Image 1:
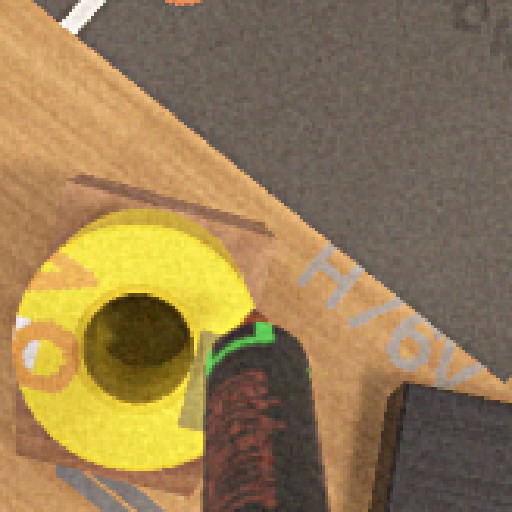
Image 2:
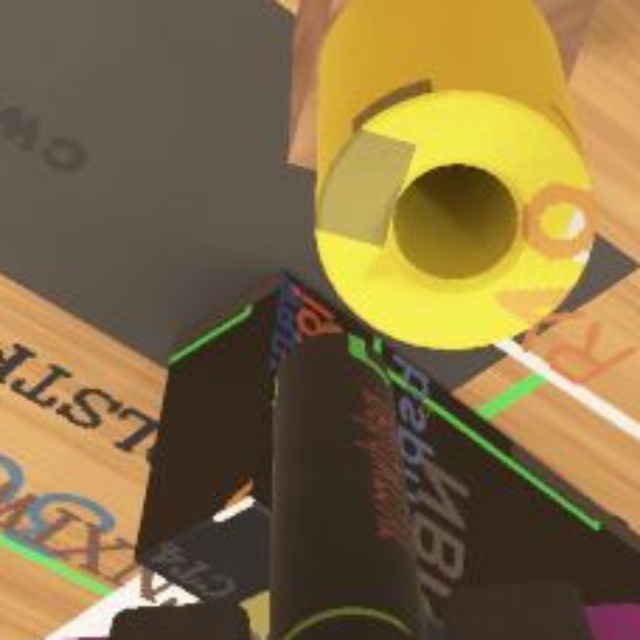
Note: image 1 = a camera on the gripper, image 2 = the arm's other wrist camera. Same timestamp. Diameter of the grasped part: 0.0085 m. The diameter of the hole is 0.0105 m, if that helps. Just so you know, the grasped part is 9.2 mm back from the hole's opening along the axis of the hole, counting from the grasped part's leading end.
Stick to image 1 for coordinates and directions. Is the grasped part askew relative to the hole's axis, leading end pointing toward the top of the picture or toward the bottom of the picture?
Up

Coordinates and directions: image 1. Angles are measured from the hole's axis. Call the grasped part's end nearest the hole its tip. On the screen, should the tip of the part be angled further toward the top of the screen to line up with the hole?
No

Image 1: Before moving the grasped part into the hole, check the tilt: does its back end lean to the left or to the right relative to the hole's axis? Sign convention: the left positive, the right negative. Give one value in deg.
1

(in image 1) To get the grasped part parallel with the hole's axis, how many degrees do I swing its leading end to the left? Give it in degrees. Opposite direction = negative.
1

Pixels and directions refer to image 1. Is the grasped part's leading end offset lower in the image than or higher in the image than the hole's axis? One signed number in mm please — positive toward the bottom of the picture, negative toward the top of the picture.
-4

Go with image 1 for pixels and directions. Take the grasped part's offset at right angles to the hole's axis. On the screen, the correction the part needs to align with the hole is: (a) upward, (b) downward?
(b) downward

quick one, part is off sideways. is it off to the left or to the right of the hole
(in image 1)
to the right
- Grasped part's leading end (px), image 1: [253, 313]
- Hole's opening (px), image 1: [138, 350]
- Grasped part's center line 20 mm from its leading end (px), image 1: [258, 391]
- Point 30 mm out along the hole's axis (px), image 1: [128, 397]
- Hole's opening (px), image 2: [456, 227]
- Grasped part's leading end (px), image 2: [329, 326]
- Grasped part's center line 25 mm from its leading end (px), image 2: [335, 433]
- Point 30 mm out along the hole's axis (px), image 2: [477, 415]
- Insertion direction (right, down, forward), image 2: [-0.03, -0.59, 0.81]
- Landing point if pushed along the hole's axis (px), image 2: [329, 273]
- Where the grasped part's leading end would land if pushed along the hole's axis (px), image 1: [249, 303]

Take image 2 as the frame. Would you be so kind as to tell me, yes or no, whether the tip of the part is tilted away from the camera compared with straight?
Yes

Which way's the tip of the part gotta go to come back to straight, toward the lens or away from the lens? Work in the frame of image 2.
Toward
